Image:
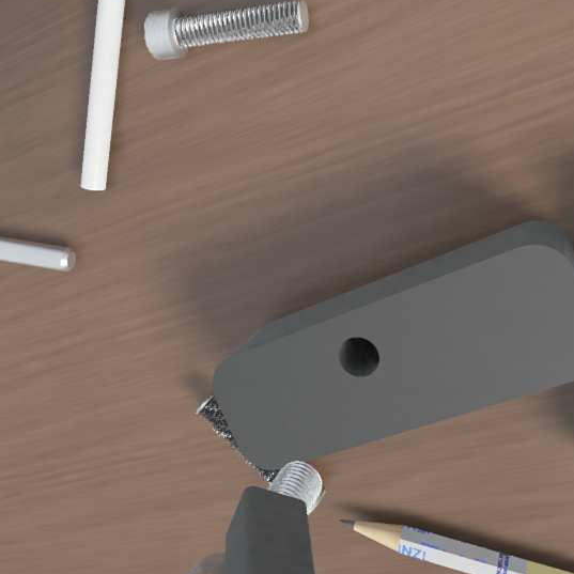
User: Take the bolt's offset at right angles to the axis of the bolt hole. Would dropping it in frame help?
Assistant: No
